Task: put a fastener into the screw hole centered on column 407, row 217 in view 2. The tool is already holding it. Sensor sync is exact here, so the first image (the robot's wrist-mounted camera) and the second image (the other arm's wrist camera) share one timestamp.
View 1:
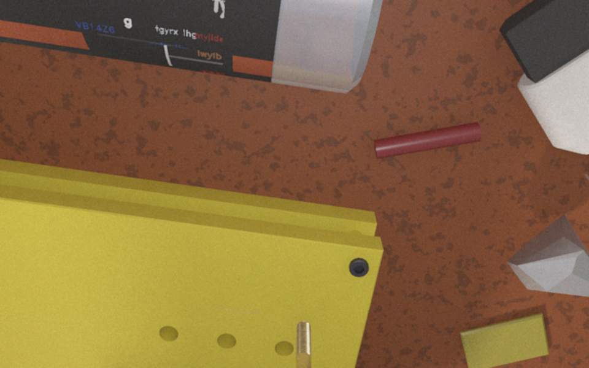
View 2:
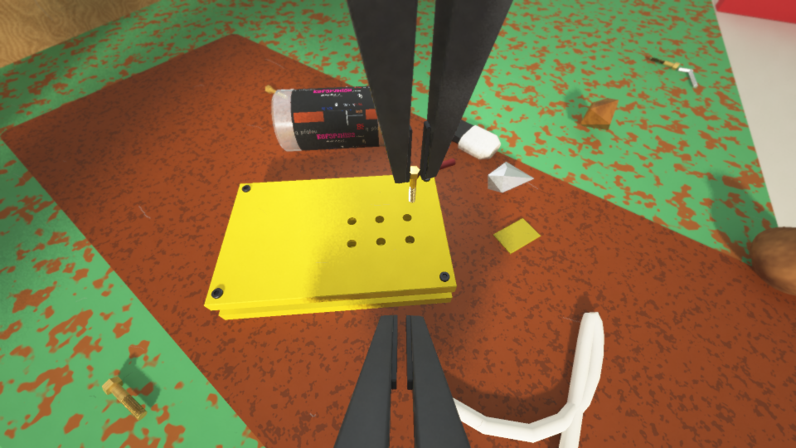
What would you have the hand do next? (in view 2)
Shift the fastener 2.3 mm left and 11.0 mm toward the camera. Then slide it straight in.
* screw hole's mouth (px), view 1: [284, 348]
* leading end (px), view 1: [303, 326]
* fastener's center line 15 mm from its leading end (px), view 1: [303, 364]
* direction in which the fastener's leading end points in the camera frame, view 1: [0.02, -0.41, 0.91]
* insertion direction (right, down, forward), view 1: [0.02, -0.41, 0.91]
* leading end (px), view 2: [412, 200]
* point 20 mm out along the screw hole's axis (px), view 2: [408, 195]
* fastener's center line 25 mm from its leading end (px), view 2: [414, 171]
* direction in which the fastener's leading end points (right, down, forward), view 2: [0.00, 0.58, 0.82]
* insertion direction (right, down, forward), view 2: [0.00, 0.58, 0.81]
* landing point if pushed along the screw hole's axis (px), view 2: [411, 203]
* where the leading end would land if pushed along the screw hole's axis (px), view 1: [303, 320]
